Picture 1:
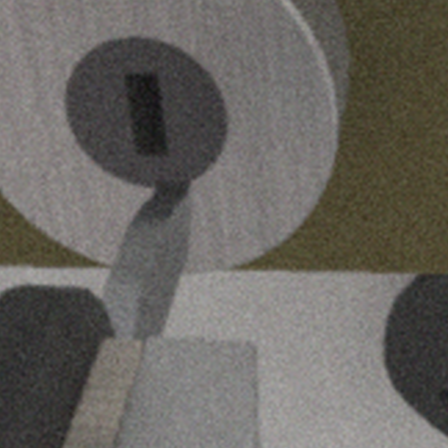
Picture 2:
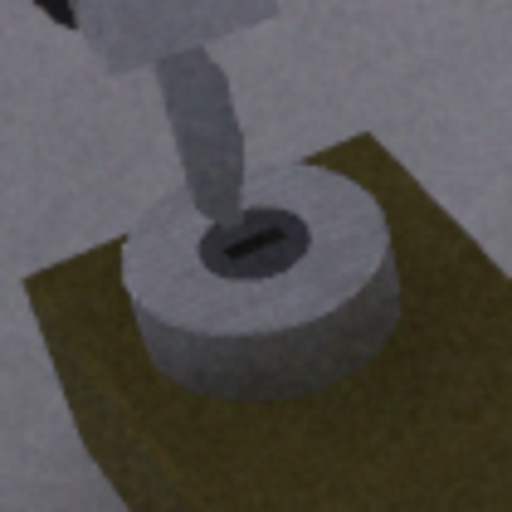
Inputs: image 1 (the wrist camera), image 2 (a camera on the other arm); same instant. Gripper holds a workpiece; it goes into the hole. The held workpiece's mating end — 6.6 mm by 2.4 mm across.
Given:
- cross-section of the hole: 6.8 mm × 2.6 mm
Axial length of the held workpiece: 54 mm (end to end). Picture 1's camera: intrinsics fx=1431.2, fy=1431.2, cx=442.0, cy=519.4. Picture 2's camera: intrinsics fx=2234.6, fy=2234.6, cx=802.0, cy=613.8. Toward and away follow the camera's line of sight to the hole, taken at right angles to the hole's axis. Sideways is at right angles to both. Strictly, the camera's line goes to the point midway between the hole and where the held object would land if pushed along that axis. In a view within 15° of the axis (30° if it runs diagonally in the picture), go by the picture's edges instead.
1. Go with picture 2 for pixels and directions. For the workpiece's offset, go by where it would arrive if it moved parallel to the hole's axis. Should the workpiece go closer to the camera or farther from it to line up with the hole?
Farther
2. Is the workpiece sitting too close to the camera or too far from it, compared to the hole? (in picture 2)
Too close
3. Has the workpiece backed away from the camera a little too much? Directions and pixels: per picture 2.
No
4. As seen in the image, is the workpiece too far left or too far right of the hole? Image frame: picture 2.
Too far left
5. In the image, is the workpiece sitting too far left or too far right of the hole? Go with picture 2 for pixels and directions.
Left
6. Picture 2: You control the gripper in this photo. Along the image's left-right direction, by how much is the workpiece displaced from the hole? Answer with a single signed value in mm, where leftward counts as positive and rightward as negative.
+2 mm
